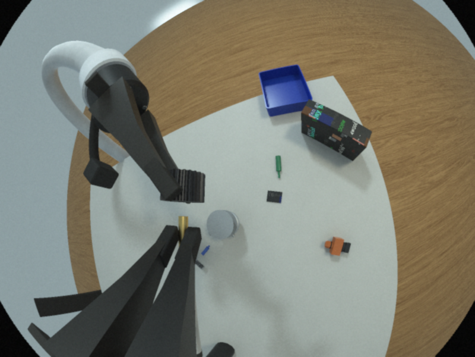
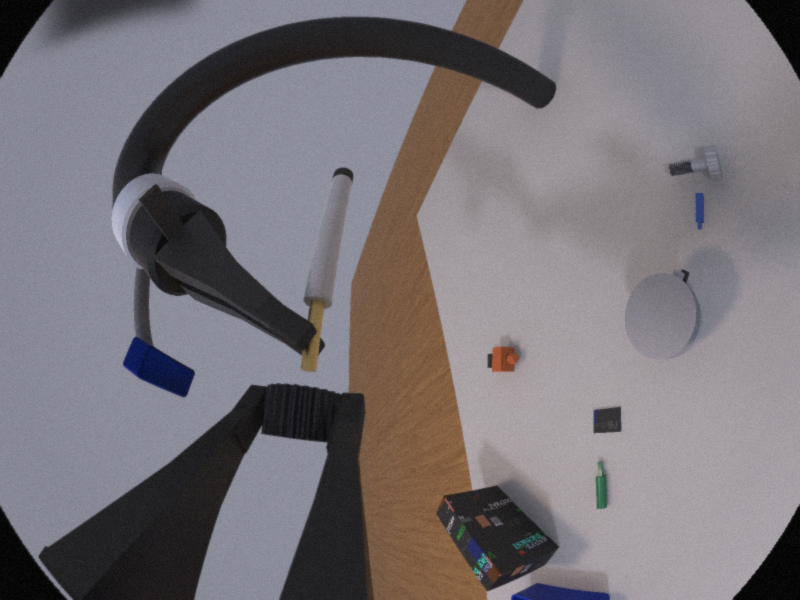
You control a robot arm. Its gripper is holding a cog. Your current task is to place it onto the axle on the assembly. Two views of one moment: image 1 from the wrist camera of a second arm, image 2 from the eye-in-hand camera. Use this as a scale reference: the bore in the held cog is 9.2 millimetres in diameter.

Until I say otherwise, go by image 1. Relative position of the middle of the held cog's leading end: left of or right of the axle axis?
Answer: Left
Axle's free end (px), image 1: (183, 216)
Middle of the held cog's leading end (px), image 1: (182, 201)
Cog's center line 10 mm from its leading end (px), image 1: (182, 187)
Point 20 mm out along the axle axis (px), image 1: (184, 188)
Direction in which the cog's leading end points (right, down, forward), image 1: [0.00, 0.98, -0.21]
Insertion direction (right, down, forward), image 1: [0.00, 0.98, -0.21]
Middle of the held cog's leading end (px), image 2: (304, 392)
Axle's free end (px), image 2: (308, 369)
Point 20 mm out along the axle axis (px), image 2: (303, 415)
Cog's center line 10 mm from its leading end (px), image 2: (302, 416)
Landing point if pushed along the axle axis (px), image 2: (307, 369)
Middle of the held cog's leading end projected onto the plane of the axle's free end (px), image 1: (181, 216)
